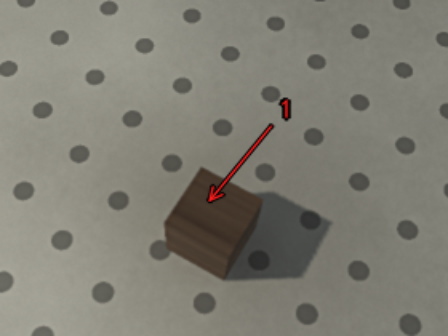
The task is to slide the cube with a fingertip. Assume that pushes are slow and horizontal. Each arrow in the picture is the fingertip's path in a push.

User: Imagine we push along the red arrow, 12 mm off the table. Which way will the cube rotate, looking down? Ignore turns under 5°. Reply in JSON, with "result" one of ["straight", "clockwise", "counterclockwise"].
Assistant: {"result": "counterclockwise"}
